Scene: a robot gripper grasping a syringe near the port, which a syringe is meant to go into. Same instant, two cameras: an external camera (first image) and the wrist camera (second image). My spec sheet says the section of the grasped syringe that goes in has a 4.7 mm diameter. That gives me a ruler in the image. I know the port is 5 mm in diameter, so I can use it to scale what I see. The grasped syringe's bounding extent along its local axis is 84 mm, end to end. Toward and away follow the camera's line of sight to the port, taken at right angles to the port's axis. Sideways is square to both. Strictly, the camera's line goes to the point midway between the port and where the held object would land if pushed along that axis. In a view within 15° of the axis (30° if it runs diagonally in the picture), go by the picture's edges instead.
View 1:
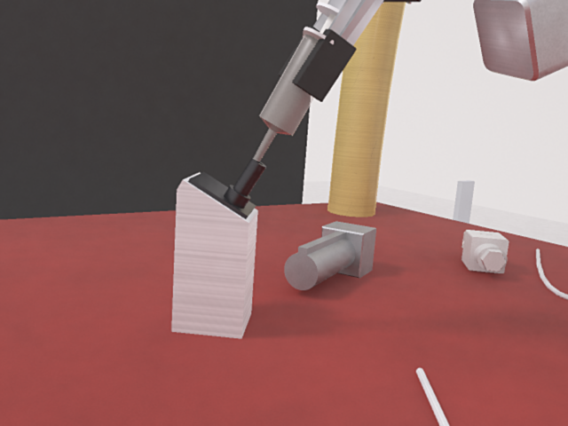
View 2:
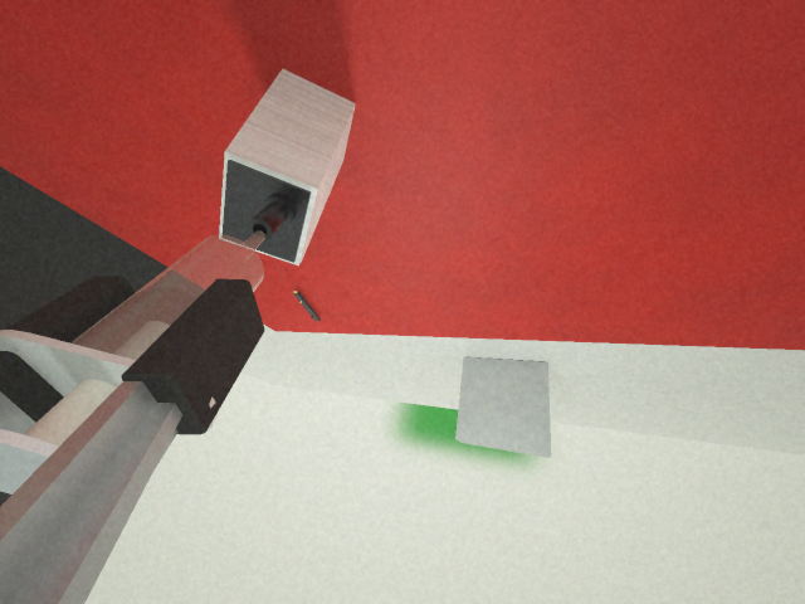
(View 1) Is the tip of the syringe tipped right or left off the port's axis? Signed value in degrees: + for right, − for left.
3.0

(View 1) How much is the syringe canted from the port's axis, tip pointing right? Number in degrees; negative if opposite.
3.0

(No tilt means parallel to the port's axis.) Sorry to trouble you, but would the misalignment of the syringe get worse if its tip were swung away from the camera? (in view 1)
No
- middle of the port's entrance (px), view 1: [259, 162]
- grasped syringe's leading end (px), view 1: [256, 160]
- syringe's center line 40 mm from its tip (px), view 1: [294, 93]
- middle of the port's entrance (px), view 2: [259, 230]
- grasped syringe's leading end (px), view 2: [260, 235]
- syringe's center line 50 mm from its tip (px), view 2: [171, 325]
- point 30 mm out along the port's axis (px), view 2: [219, 270]
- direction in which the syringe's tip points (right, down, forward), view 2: [0.06, -0.61, 0.79]
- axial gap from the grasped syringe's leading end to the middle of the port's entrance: 0.3 mm
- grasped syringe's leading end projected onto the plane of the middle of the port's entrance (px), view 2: [260, 235]
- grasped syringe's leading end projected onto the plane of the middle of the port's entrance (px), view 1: [256, 160]
